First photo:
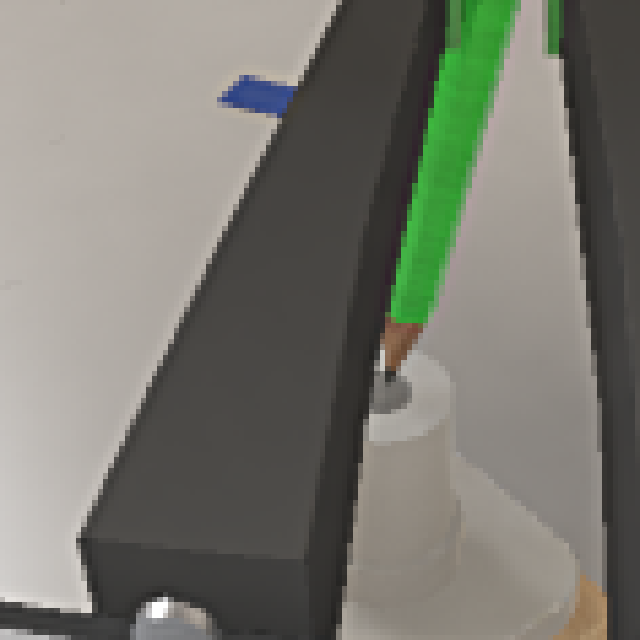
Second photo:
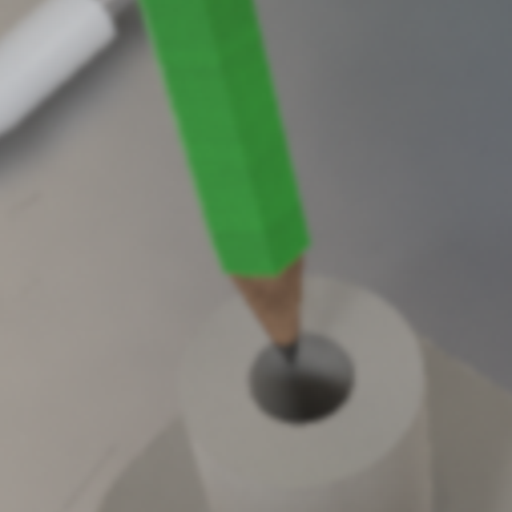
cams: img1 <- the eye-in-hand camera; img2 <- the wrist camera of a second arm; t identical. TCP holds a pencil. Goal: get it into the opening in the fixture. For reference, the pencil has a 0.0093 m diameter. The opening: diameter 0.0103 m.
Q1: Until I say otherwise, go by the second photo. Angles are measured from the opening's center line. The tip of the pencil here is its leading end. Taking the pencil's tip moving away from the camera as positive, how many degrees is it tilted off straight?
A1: -11.5°
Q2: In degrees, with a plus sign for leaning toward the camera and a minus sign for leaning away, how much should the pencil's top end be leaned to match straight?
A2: +11.5°
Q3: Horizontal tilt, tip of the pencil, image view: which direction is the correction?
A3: Left
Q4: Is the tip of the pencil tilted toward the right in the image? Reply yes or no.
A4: yes
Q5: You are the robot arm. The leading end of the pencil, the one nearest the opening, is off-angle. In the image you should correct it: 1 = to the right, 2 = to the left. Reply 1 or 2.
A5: 2
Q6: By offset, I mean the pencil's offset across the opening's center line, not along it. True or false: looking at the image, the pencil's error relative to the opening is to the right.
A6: False
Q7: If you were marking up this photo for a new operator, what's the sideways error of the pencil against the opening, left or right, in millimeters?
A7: Left, 0.7 mm
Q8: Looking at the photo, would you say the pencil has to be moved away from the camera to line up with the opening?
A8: No
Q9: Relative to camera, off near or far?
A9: Far
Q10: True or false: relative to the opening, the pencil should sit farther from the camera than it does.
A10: False
